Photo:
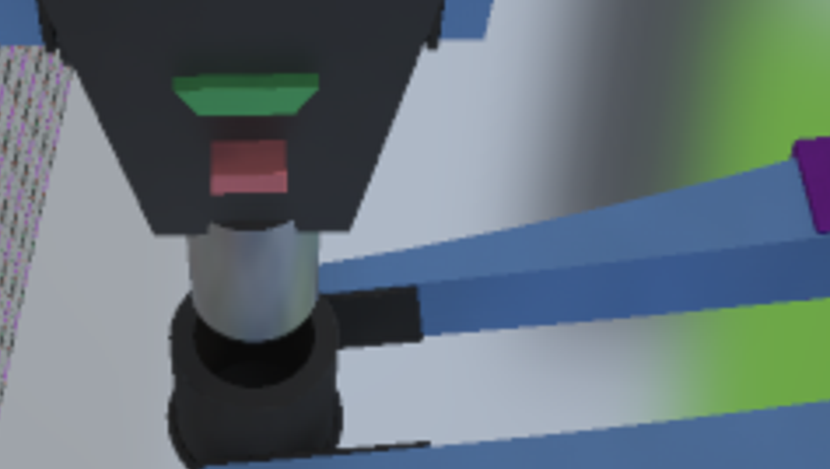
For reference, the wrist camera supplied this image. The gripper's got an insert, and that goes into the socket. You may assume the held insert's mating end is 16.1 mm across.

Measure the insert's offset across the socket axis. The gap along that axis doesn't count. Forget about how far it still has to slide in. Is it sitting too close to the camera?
Yes

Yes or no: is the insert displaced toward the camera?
Yes

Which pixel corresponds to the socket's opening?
[254, 335]

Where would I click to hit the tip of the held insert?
[254, 289]

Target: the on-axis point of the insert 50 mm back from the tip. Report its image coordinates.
[245, 20]

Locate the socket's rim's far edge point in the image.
[253, 283]

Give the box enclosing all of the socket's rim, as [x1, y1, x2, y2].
[193, 284, 314, 387]

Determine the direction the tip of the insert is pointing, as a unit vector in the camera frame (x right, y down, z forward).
[0.02, 0.60, 0.80]

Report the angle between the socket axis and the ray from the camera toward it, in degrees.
31°

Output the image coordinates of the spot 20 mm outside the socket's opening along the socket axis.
[253, 252]

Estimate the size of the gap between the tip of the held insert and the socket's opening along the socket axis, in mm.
14.8 mm

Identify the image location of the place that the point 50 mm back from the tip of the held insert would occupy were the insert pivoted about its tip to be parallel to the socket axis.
[251, 21]

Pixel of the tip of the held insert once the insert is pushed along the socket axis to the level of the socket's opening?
[255, 348]

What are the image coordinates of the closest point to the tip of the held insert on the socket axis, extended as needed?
[253, 275]
